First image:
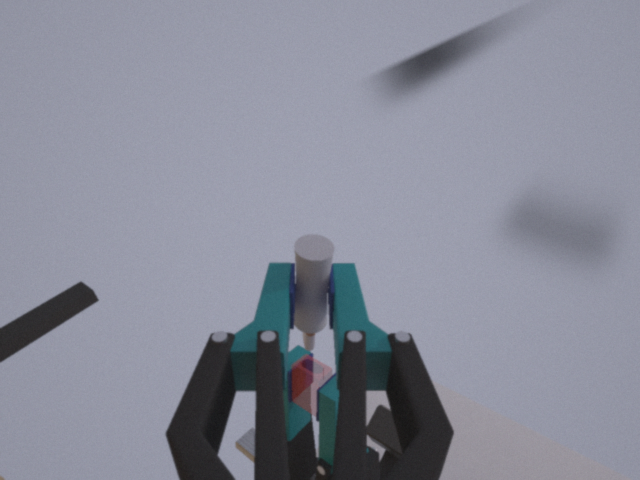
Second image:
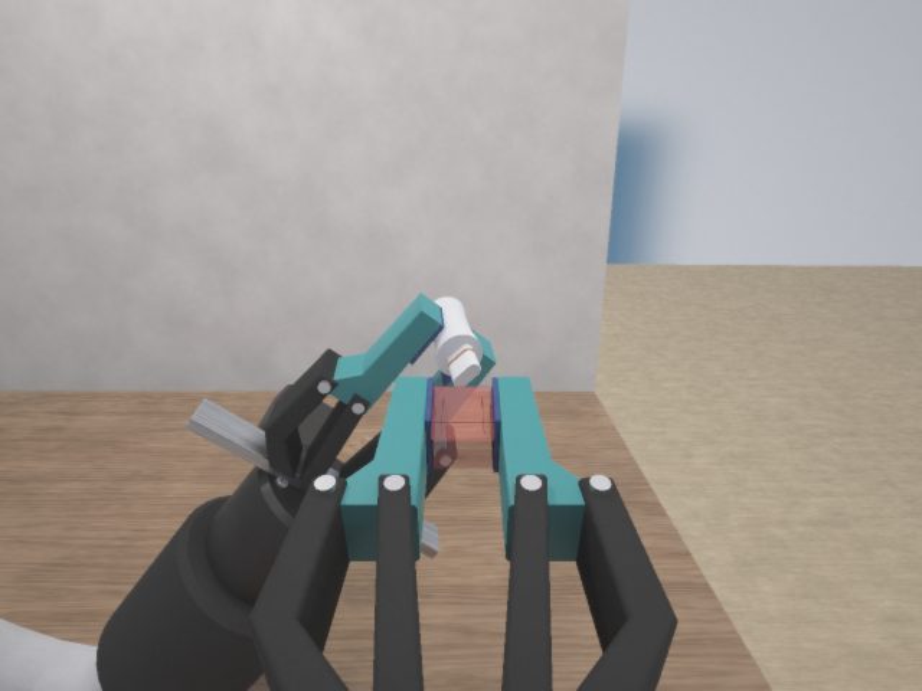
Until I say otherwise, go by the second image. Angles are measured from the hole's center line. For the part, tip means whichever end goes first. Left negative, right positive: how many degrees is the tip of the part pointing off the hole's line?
9°
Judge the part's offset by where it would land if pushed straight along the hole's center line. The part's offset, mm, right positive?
1.5 mm
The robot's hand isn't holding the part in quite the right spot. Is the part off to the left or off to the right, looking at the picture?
It's off to the right.
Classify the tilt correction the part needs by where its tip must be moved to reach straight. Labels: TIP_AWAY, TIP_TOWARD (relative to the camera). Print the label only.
TIP_AWAY
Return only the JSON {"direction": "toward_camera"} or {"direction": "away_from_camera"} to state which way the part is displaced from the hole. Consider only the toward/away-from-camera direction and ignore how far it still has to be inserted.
{"direction": "away_from_camera"}
